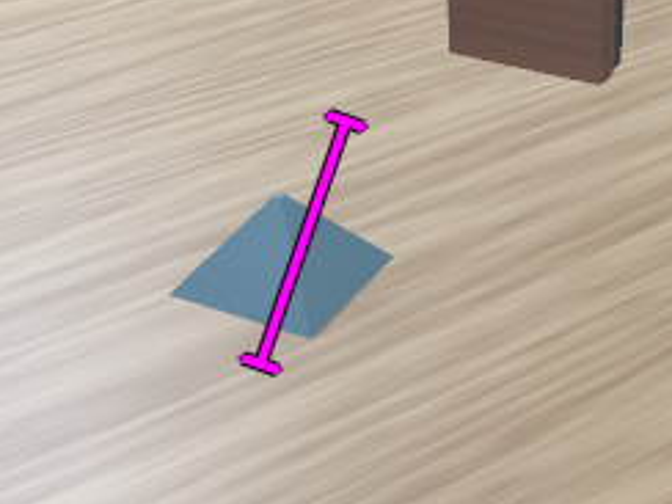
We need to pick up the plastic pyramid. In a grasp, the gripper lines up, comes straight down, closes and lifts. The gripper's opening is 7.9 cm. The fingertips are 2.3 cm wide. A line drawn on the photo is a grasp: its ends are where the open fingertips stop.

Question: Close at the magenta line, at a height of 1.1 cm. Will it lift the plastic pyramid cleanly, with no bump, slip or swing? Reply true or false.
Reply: false
